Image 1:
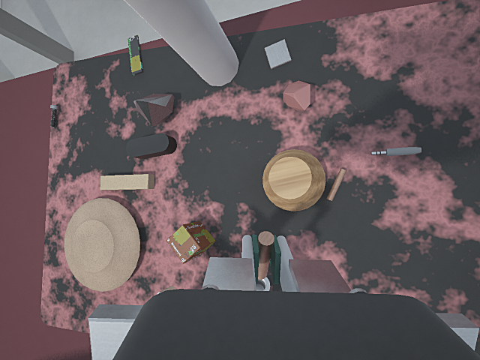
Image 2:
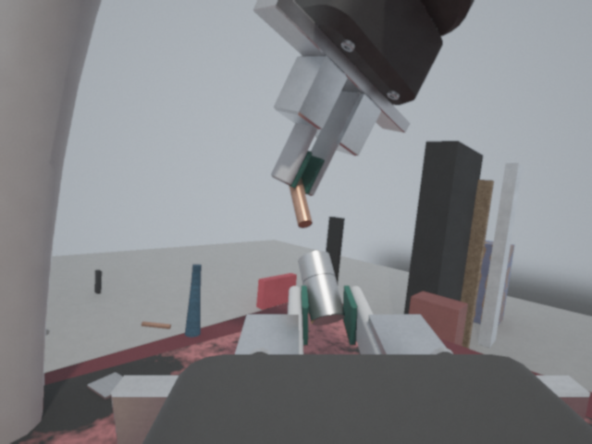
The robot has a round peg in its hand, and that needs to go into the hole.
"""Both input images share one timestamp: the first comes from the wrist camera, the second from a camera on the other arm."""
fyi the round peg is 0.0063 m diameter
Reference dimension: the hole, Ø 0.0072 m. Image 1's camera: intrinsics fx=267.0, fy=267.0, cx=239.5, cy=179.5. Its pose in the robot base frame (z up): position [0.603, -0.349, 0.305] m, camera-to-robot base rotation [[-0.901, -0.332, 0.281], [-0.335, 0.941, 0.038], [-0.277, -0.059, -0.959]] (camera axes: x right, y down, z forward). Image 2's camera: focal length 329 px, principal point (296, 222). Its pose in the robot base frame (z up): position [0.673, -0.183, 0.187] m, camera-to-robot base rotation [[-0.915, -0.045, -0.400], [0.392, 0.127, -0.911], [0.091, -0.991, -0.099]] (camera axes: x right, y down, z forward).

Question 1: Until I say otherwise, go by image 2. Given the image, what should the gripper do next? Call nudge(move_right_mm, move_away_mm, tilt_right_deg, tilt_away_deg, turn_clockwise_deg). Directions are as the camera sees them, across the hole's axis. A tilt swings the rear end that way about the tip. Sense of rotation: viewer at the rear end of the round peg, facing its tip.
nudge(0.1, 0.1, 0, 0, 0)
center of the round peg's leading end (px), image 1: (260, 273)
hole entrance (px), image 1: (258, 284)
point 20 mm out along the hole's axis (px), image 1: (261, 269)
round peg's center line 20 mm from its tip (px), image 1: (263, 255)
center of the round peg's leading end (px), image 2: (305, 224)
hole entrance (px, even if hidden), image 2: (313, 258)
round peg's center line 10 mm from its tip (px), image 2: (300, 204)
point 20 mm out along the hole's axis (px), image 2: (303, 215)
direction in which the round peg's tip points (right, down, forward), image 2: [0.19, 0.84, -0.52]
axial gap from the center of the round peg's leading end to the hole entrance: 15.8 mm
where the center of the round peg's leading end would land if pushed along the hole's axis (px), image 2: (313, 258)
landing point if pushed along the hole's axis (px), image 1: (258, 284)
